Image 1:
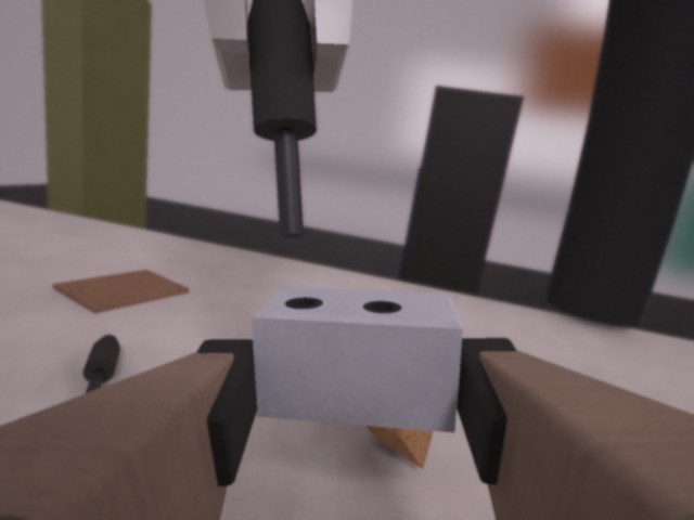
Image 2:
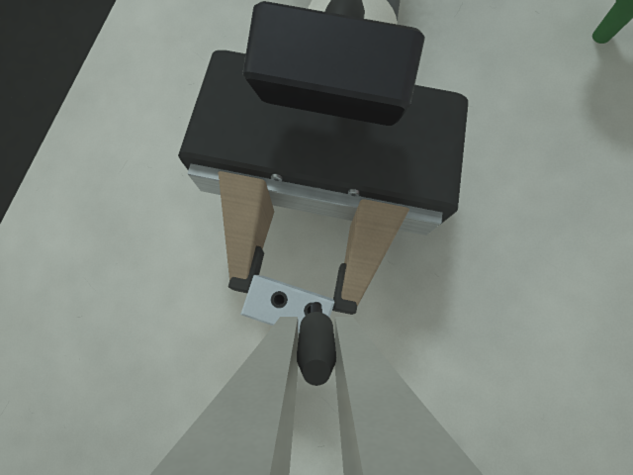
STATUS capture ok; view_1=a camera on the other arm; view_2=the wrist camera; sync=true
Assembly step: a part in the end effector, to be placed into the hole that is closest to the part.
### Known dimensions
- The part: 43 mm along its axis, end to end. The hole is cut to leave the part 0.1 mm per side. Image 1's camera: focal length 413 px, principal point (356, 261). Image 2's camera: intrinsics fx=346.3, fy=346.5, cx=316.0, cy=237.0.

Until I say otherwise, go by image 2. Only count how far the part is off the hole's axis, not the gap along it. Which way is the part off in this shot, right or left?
It's off to the right.
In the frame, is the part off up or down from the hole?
up
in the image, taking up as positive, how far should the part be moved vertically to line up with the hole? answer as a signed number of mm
-3 mm
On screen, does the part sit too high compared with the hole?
Yes
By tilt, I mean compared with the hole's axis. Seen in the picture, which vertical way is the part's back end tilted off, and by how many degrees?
Down, 17°
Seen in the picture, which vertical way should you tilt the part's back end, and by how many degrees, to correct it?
Up, 17°
